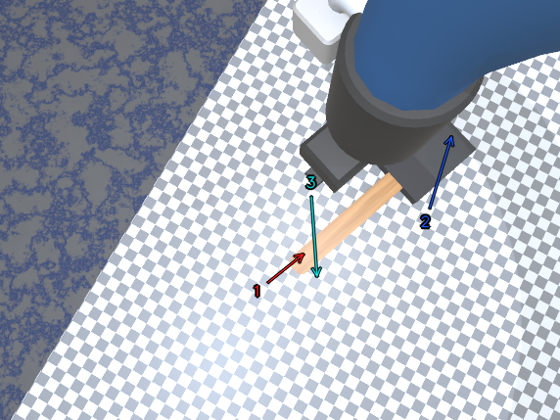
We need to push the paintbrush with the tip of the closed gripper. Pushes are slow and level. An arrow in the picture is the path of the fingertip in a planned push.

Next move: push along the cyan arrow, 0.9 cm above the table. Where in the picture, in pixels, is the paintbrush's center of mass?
(393, 181)

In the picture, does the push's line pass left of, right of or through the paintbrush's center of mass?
Left of it

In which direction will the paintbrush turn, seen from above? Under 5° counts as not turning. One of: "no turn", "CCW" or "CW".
CCW
